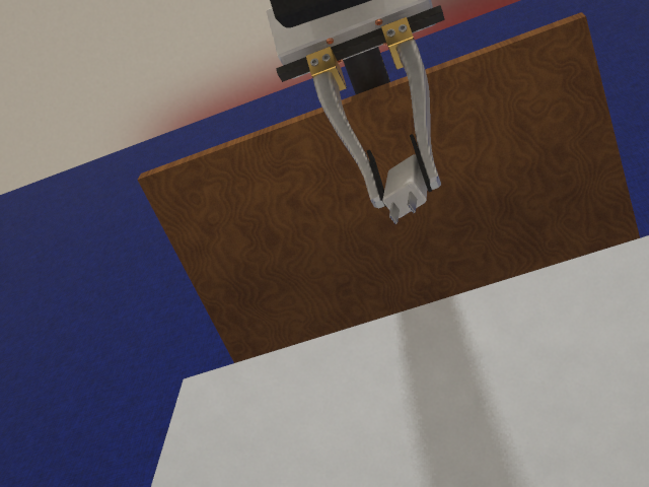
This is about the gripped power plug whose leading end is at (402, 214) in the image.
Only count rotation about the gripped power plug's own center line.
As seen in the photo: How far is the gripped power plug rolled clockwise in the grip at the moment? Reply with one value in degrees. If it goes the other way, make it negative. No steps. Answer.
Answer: -17
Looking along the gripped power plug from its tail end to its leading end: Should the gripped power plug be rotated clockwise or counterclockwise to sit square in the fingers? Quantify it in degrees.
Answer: 17° counterclockwise
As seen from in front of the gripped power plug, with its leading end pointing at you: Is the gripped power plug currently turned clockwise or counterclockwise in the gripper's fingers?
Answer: counterclockwise
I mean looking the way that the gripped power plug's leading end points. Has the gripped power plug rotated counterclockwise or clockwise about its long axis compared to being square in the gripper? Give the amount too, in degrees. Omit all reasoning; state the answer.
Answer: 17° clockwise
